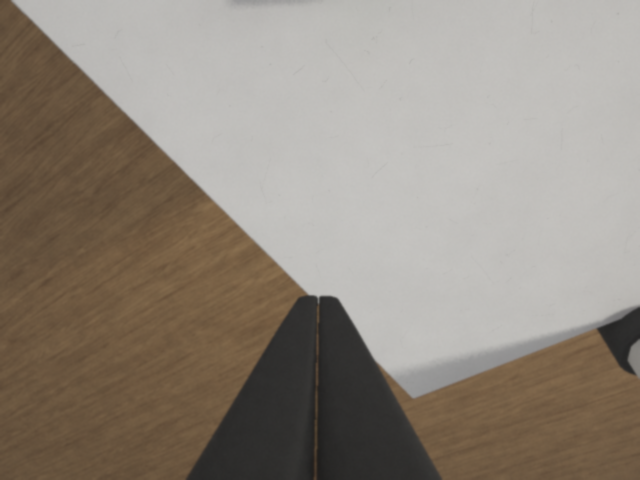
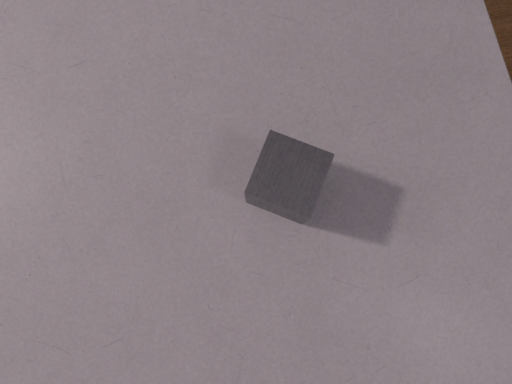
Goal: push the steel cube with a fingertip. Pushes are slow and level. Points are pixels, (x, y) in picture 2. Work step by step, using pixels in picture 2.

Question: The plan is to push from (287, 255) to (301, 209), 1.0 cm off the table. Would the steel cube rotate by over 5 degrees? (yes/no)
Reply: Center of mass: (287, 180)
Looking along the push, its line passes 1.6 cm right of the center of mass.
Pushing on the right turns it counterclockwise.
Answer: yes
